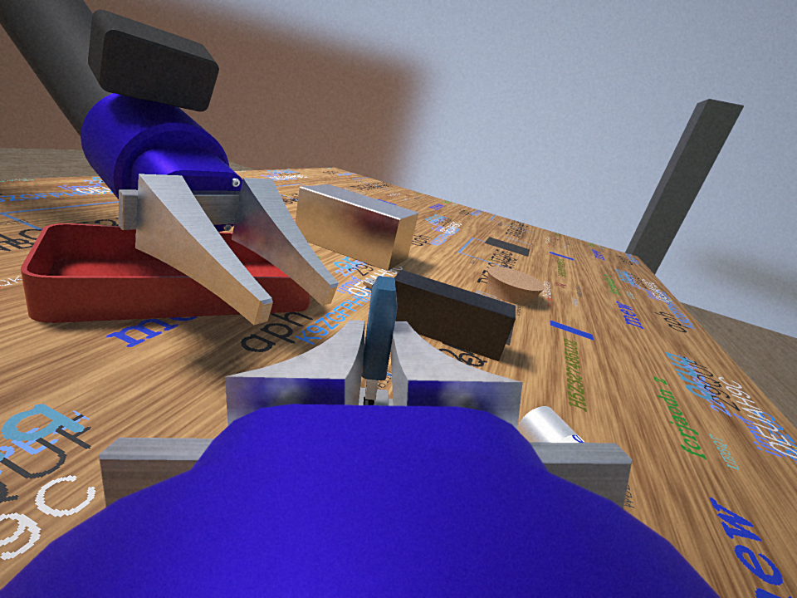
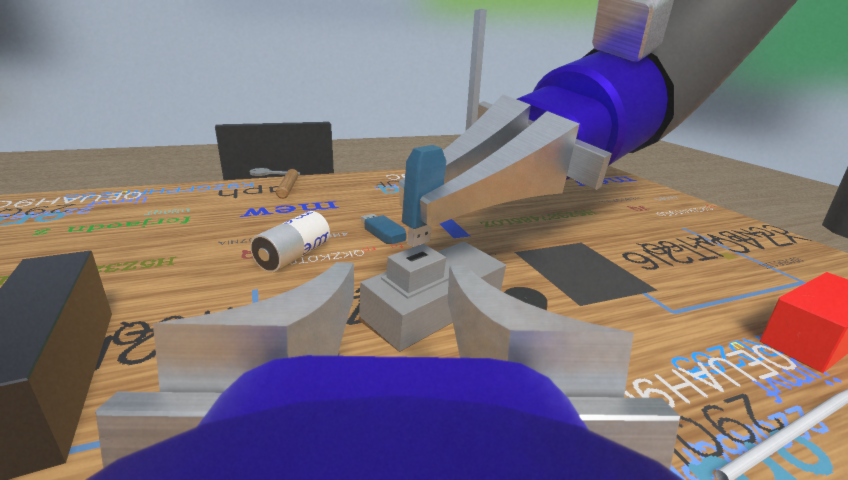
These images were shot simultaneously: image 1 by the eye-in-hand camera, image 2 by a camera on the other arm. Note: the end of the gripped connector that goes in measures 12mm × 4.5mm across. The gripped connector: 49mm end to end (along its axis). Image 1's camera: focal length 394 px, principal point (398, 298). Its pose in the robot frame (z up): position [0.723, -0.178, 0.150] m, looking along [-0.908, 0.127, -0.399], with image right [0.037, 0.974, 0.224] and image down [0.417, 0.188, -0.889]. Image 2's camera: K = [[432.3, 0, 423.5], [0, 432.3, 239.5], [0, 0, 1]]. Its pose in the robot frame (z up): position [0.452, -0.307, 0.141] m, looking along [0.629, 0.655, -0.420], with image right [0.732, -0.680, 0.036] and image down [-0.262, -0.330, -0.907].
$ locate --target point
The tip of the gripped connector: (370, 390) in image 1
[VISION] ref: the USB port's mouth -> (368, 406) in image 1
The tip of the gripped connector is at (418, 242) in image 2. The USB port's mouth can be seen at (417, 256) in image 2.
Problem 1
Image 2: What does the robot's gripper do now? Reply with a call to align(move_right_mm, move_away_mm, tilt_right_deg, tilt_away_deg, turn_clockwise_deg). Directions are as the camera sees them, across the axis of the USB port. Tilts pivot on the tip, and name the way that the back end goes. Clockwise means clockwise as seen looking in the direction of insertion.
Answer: align(0.0, 0.1, 0, 0, 0)
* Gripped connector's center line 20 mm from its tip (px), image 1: (376, 350)
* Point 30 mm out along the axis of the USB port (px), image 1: (377, 346)
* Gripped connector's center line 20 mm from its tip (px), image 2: (422, 207)
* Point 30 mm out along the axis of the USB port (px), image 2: (422, 203)
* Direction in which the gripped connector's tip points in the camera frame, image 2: [-0.09, 0.88, 0.47]
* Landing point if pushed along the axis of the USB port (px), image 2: (417, 256)
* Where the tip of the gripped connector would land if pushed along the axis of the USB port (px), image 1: (368, 406)
